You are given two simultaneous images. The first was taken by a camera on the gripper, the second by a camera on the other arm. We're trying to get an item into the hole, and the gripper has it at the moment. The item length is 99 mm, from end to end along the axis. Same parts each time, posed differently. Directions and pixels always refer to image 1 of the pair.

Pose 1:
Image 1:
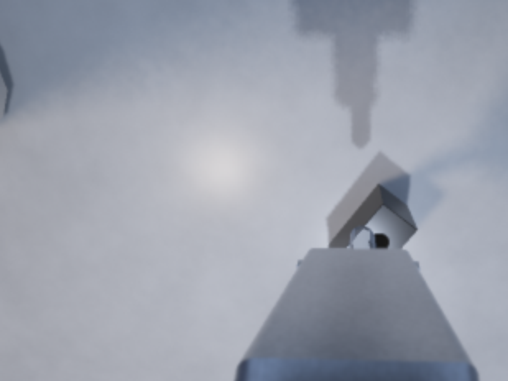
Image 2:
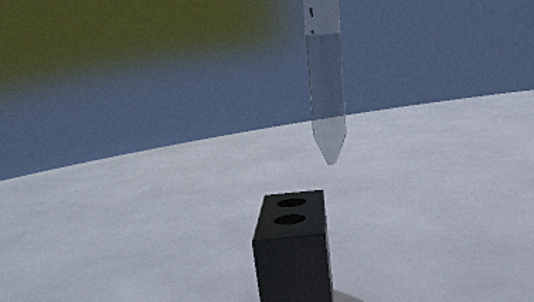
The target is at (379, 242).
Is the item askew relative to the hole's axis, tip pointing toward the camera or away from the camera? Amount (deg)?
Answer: 3 degrees away
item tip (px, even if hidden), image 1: (362, 230)
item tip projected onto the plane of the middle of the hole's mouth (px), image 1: (361, 216)
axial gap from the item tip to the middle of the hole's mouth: 2.25 cm

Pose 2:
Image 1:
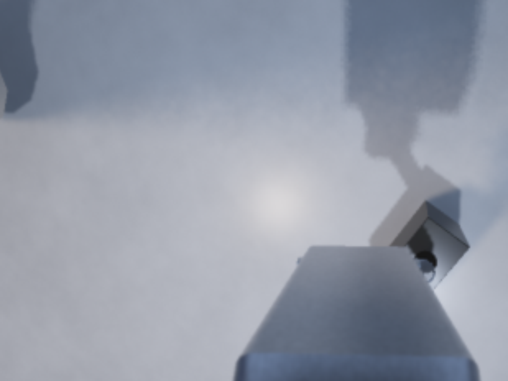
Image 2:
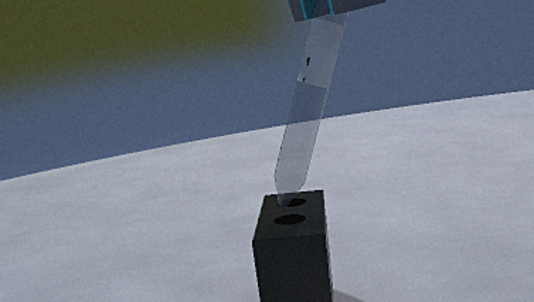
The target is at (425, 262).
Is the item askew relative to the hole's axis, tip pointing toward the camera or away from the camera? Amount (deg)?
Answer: 10 degrees away
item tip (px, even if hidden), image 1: (429, 267)
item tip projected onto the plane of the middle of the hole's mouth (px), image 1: (429, 263)
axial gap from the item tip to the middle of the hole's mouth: 0.61 cm

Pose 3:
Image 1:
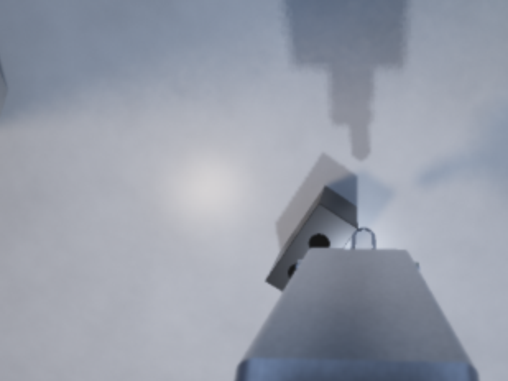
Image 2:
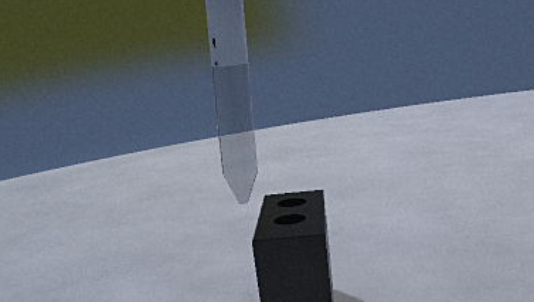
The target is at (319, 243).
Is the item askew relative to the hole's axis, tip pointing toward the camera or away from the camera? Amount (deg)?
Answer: 0 degrees
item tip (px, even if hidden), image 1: (363, 232)
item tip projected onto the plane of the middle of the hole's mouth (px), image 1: (363, 223)
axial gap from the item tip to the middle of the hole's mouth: 1.59 cm

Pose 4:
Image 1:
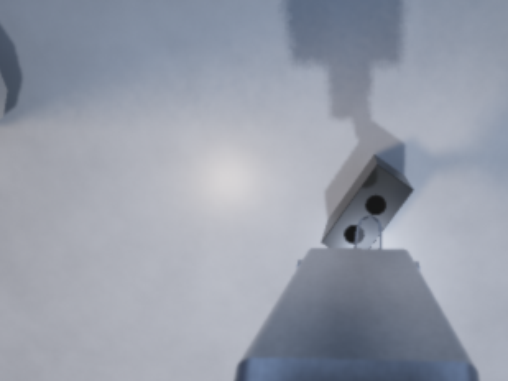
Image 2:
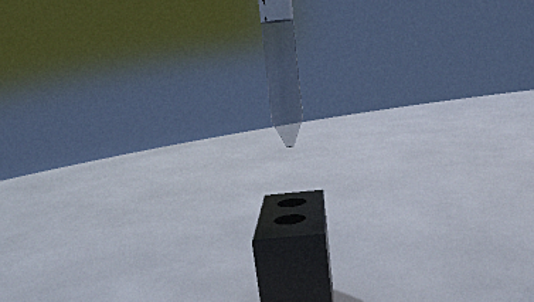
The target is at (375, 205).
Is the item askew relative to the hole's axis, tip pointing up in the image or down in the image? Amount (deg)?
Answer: 4 degrees up
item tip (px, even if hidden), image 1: (370, 219)
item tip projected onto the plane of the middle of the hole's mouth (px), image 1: (368, 205)
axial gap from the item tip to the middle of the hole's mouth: 2.87 cm
